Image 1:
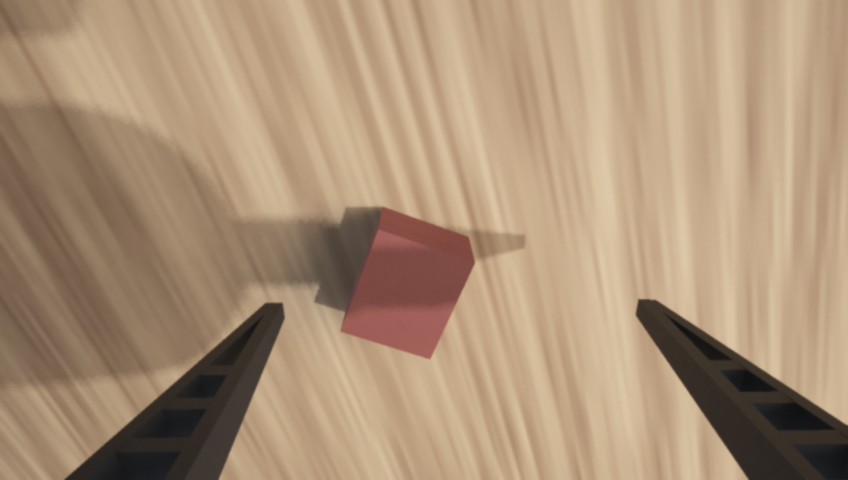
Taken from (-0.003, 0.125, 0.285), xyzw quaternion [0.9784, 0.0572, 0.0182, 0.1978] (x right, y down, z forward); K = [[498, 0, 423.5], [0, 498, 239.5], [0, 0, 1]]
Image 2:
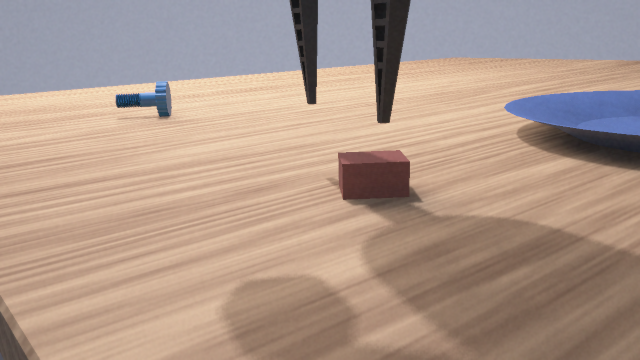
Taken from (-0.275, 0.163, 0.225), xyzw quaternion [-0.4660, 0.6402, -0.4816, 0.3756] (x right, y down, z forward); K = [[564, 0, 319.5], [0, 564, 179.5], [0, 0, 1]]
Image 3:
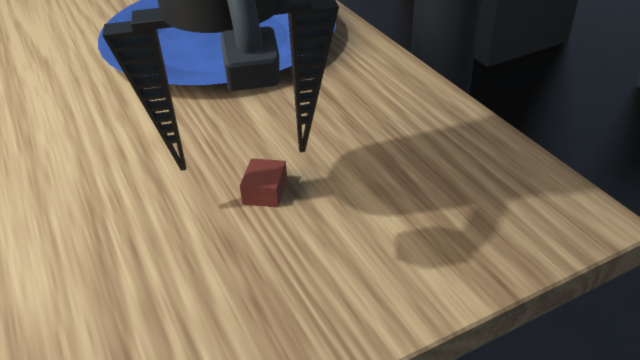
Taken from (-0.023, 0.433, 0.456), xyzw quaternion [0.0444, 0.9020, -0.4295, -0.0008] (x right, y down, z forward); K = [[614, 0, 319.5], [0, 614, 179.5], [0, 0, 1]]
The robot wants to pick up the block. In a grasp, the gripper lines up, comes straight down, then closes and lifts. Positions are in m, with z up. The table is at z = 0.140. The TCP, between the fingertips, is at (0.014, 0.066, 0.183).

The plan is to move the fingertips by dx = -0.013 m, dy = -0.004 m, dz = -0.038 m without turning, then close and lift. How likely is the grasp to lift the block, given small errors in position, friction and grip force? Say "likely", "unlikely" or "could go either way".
likely
